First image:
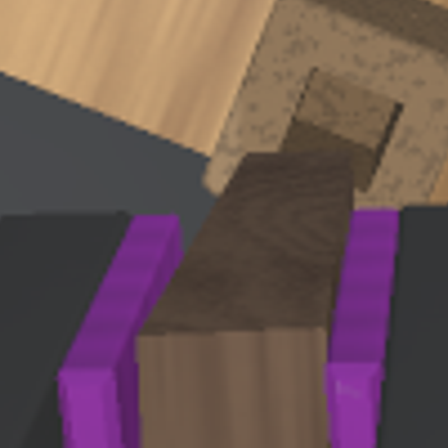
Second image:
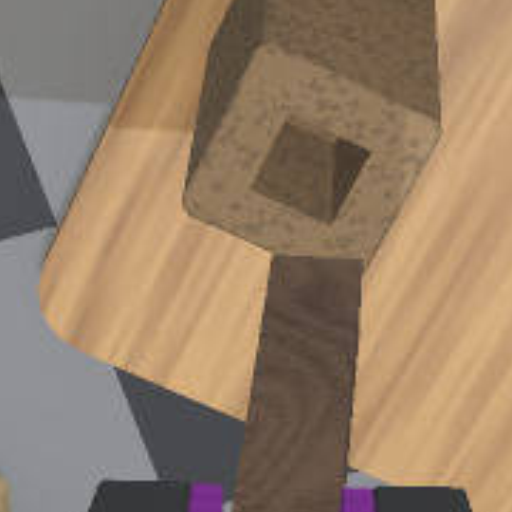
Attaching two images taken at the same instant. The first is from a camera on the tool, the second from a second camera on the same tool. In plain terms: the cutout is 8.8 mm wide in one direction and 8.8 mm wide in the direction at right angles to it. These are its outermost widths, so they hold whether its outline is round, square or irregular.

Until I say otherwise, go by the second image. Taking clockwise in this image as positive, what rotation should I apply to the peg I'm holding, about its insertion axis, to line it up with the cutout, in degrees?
+24°
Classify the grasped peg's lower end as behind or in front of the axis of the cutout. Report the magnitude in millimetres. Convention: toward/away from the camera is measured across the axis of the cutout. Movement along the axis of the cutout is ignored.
in front, 0.4 mm
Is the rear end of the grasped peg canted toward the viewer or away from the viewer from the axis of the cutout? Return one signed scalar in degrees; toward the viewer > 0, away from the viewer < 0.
-3
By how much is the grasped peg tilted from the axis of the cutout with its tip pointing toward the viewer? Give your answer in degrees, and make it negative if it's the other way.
3
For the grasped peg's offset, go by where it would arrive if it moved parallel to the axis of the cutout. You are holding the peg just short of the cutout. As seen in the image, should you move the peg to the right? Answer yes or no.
No
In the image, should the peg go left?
Yes
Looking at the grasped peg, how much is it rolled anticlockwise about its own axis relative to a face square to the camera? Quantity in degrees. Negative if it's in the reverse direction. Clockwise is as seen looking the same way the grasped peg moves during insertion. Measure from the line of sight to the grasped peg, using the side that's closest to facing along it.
5
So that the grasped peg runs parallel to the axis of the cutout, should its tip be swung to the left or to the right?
left
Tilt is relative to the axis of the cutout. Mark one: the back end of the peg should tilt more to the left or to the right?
right
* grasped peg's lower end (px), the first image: [300, 204]
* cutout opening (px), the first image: [340, 130]
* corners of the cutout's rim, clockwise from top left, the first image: [313, 66], [405, 104], [367, 194], [275, 156]
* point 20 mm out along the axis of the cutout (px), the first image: [324, 179]
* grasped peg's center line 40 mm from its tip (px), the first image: [254, 357]
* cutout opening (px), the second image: [309, 170]
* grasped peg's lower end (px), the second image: [316, 296]
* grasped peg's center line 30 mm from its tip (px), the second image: [291, 499]
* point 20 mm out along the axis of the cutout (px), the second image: [303, 265]
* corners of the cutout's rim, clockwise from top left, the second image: [288, 112], [371, 151], [330, 226], [249, 189]
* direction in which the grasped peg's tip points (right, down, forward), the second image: [0.07, -0.60, 0.79]
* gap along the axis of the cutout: 26.3 mm
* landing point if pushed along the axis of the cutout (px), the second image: [323, 167]
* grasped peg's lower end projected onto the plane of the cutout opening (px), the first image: [326, 134]
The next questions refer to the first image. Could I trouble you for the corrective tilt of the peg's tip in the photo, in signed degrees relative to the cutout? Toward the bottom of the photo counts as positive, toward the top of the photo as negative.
-3°
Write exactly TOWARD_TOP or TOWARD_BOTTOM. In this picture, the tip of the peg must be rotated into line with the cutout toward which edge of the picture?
TOWARD_TOP
